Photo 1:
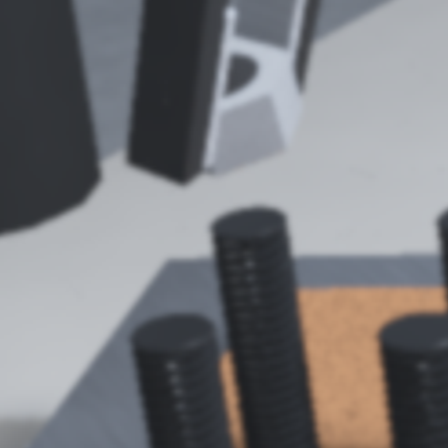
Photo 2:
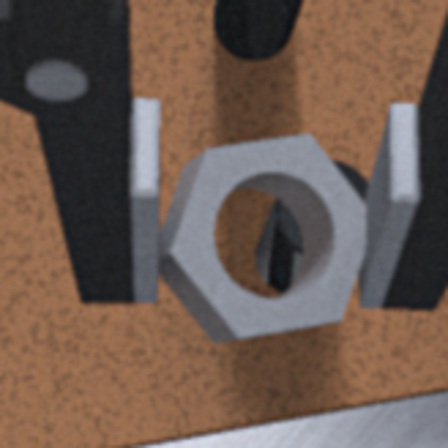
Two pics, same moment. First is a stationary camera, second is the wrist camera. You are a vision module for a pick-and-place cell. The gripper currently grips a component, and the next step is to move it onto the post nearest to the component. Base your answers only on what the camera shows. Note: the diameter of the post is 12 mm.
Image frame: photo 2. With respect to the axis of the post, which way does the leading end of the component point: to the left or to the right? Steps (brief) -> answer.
Leading end at (247, 247)
10 mm back along its center line: (274, 236)
If it were straight, that would be at (252, 234)
The difference has a component of 22.4 px to the right
At about 9.83 px/mm, that's 22.4 / 9.83 = 2.3 mm
Its rear end leans asin(2.3 / 10) = 13° that way, so its leading end points to the left
Final answer: Left

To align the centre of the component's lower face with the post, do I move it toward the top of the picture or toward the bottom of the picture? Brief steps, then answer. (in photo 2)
Leading end at (247, 247), post at (327, 209)
Gap along the axis ≈ 9.4 mm
Pushed straight on, it lands at (242, 258)
Its miss has a component of 49.4 px toward the bottom of the picture
Scale that way ≈ 8.77 px/mm
Offset = 49.4 / 8.77 = 5.6 mm
Final answer: Up

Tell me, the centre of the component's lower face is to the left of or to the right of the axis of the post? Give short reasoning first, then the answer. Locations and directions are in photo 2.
Leading end at (247, 247), post at (327, 209)
Gap along the axis ≈ 9.4 mm
Pushed straight on, it lands at (242, 258)
Its miss has a component of 84.0 px to the left
Scale that way ≈ 8.74 px/mm
Offset = 84.0 / 8.74 = 9.6 mm
Final answer: Left

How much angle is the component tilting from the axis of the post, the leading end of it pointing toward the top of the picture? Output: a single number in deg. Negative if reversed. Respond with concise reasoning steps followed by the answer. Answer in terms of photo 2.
Leading end at (247, 247)
10 mm back along its center line: (274, 236)
If it were straight, that would be at (252, 234)
The difference has a component of 0.8 px toward the bottom of the picture
At about 9.86 px/mm, that's 0.8 / 9.86 = 0.1 mm
Its rear end leans asin(0.1 / 10) = 1° that way, so its leading end points toward the top of the picture
Final answer: 1
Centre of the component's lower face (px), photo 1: (233, 135)
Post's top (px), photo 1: (247, 220)
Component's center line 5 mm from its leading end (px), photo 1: (225, 107)
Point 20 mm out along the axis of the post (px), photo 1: (228, 91)
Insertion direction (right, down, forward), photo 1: [0.16, 0.91, 0.39]
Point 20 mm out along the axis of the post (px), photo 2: (347, 178)
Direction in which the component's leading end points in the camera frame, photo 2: [-0.21, -0.03, 0.98]
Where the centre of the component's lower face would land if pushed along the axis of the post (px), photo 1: (242, 193)
